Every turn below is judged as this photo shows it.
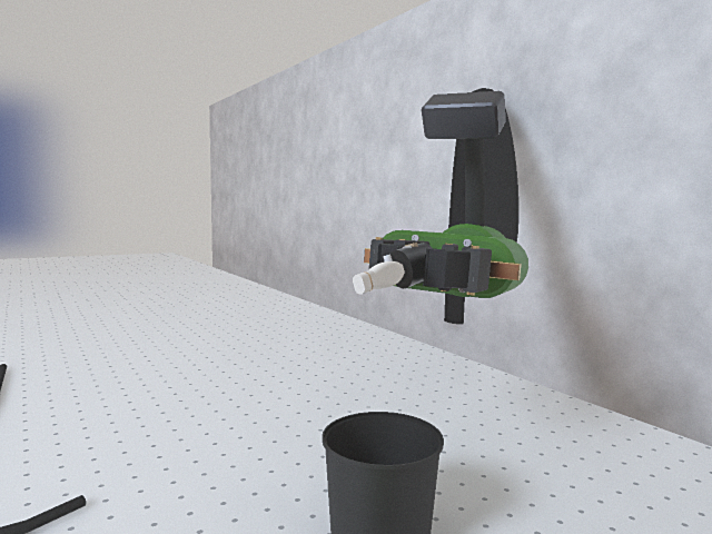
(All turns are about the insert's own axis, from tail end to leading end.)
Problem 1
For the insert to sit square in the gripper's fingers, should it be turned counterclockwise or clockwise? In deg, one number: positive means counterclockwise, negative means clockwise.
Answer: -19
